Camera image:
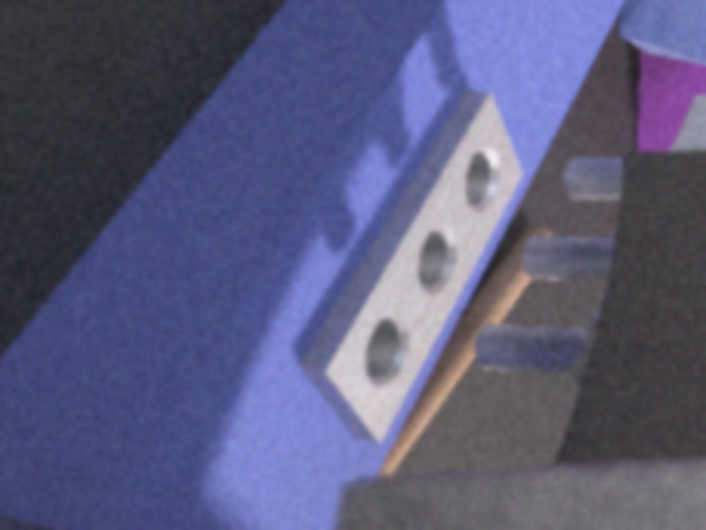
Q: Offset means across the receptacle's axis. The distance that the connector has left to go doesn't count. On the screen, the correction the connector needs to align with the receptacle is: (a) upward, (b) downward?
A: (b) downward
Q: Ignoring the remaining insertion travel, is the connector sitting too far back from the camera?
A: Yes.
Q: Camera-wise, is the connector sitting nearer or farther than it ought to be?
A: farther
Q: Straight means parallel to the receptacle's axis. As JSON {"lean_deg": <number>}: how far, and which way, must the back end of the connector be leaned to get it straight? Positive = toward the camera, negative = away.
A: {"lean_deg": -10}
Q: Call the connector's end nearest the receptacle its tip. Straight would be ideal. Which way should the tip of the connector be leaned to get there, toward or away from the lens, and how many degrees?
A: Toward the lens, 10°
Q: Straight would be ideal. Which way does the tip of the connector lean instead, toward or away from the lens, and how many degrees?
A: Away from the lens, 10°
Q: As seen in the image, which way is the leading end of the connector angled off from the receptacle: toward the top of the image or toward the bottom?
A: bottom
